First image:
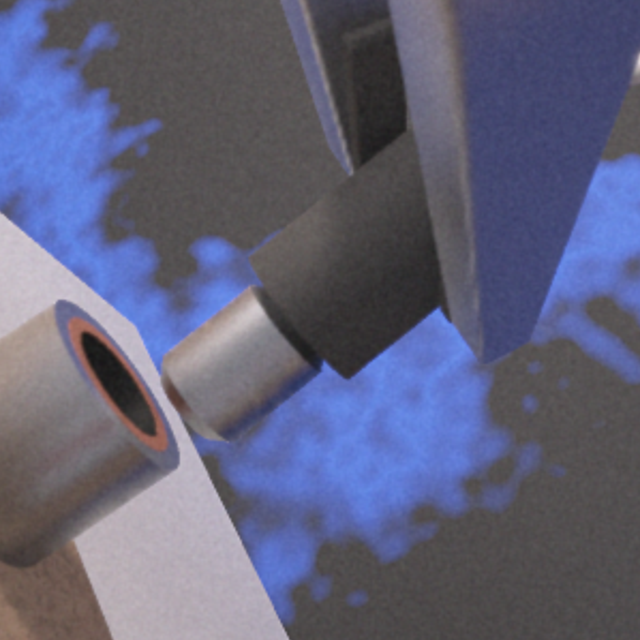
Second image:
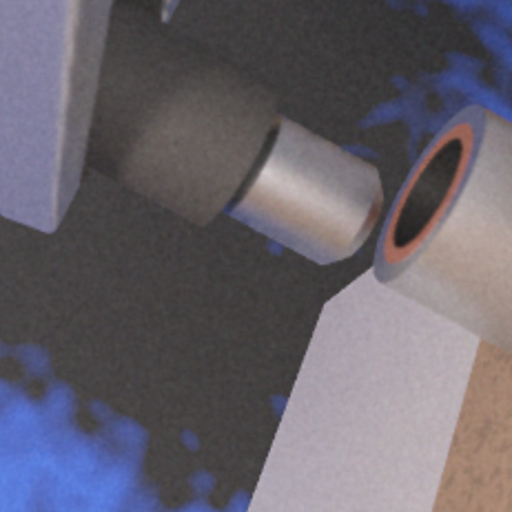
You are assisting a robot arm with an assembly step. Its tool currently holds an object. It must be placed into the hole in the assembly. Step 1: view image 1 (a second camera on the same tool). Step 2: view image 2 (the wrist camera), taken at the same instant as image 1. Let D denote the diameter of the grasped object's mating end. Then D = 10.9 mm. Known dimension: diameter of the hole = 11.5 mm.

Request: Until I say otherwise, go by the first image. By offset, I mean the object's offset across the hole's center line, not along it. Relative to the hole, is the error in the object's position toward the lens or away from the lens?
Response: Away from the lens
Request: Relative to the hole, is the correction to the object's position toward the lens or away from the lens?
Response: Toward the lens
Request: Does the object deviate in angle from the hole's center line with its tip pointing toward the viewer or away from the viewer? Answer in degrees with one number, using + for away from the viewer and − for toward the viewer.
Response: 2
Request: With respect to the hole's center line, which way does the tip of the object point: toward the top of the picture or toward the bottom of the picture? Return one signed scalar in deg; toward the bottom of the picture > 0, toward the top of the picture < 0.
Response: 5
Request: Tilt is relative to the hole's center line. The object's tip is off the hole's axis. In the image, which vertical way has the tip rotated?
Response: Down
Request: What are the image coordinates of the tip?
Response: (186, 408)
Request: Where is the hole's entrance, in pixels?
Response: (119, 384)
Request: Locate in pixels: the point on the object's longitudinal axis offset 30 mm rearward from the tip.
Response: (427, 215)
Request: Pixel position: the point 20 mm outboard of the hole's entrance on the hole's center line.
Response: (304, 259)
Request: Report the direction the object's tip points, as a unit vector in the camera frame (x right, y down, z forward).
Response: [-0.78, 0.63, -0.03]
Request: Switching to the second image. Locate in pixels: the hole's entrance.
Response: (427, 193)
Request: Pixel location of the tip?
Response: (360, 222)
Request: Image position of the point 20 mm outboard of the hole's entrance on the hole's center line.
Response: (234, 87)
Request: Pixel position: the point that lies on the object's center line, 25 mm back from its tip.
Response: (137, 100)
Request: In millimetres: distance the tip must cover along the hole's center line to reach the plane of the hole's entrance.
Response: 2.1 mm
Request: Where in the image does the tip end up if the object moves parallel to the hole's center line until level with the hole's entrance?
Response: (379, 233)
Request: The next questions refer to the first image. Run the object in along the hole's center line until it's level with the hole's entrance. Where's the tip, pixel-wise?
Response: (169, 420)
